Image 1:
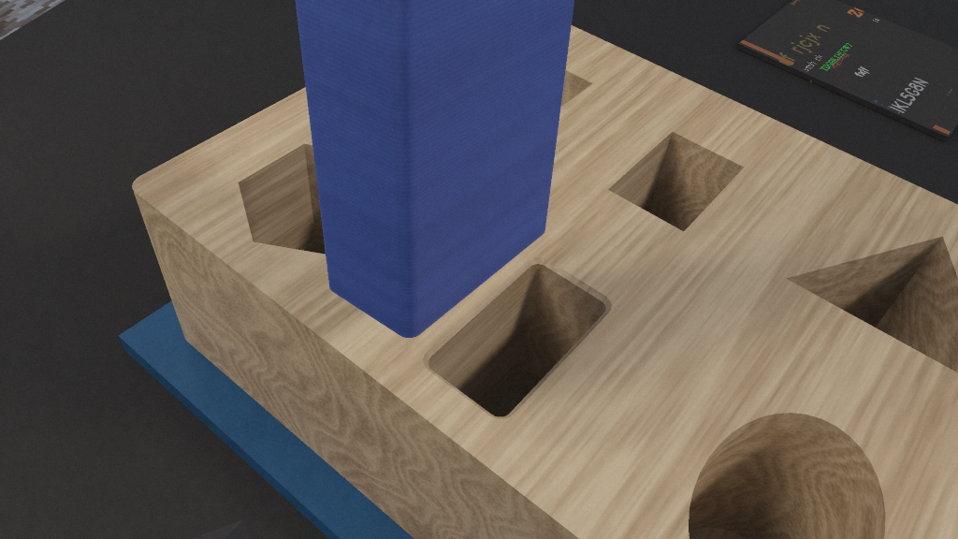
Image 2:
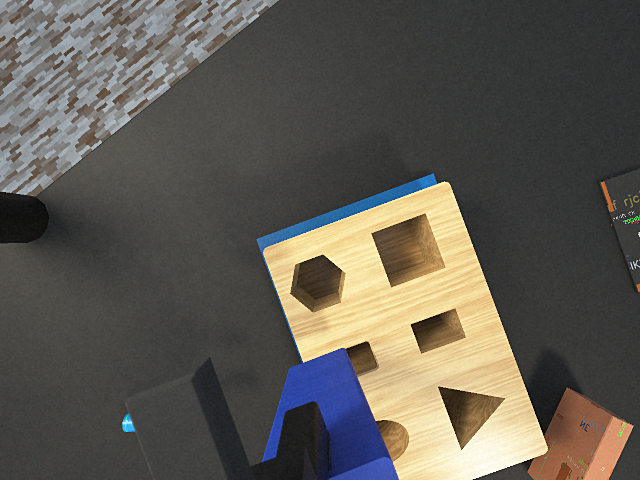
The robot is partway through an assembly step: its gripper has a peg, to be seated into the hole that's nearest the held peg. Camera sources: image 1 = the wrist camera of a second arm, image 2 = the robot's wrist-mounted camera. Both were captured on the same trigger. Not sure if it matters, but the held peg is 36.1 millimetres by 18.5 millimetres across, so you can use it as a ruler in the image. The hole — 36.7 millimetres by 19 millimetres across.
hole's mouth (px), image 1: (521, 330)
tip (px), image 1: (442, 255)
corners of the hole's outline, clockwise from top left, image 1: (423, 360), (537, 257), (611, 303), (502, 418)
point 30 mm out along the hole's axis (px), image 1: (541, 221)
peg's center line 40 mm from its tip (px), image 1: (446, 25)
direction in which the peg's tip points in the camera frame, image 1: [-0.04, 0.75, 0.66]
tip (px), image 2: (321, 372)
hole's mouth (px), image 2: (347, 363)
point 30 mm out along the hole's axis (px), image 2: (350, 381)
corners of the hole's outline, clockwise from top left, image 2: (316, 359), (368, 340), (378, 367), (326, 386)
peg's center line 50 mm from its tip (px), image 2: (323, 402)
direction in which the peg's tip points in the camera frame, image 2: [-0.01, 0.11, 0.99]
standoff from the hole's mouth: 25.9 mm
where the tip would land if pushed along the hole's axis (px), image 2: (322, 357)
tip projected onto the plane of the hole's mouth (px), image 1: (437, 348)
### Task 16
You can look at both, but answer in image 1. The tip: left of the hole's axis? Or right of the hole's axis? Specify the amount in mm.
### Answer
left, 15.7 mm
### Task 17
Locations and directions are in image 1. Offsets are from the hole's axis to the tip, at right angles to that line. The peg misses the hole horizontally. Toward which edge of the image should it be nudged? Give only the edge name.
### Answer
right
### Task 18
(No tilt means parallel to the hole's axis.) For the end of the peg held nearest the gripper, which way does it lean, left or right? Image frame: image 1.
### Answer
left
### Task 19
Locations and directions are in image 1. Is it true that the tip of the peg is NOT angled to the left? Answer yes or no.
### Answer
yes
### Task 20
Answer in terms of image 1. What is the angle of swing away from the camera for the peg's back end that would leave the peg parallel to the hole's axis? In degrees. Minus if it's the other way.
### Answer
-6.1
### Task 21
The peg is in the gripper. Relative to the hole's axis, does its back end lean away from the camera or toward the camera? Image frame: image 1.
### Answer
away
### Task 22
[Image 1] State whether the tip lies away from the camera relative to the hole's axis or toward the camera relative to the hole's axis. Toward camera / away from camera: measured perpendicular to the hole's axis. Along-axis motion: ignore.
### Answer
toward
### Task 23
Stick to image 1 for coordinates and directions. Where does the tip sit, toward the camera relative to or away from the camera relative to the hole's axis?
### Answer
toward
